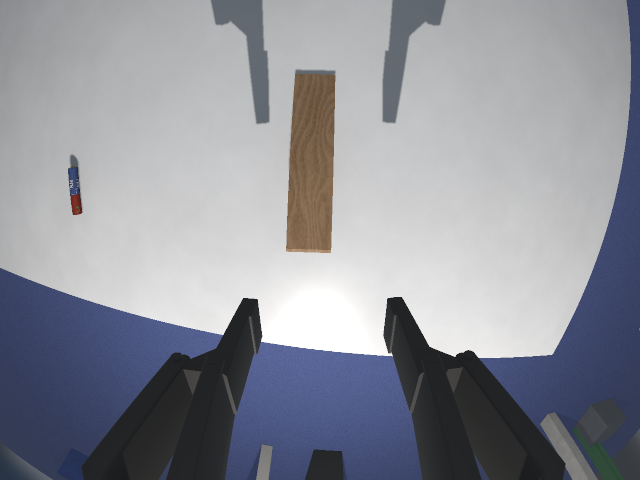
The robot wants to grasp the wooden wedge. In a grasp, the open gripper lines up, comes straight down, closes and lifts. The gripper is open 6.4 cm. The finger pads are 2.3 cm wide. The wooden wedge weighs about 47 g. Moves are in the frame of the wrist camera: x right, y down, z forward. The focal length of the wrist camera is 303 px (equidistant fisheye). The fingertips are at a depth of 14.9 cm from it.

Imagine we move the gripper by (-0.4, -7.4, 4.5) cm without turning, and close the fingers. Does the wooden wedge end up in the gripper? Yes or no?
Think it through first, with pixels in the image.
Open fingertips: (267, 188) and (365, 187)
Their height above the table: 2.5 cm
Way in: clear.
The fingers overlap it by 1.0 cm from their tips.
Width at the pads: 2.8 cm
Once gripped, the pads press on it head-on.
Weight: about 47 g
Center of mass: (311, 180), 0.4 cm horizontally from the middle of where it's gripped
The pads can hold that.
Answer: Yes

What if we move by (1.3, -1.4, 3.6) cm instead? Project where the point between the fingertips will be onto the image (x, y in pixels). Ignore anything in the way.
(342, 281)

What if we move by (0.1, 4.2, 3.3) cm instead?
(323, 367)

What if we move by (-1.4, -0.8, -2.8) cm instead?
(289, 318)

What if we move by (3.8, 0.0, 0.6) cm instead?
(394, 314)

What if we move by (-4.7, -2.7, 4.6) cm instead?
(250, 259)

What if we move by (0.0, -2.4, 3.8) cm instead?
(322, 265)

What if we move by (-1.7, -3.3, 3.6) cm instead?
(295, 251)

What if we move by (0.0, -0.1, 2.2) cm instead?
(322, 307)
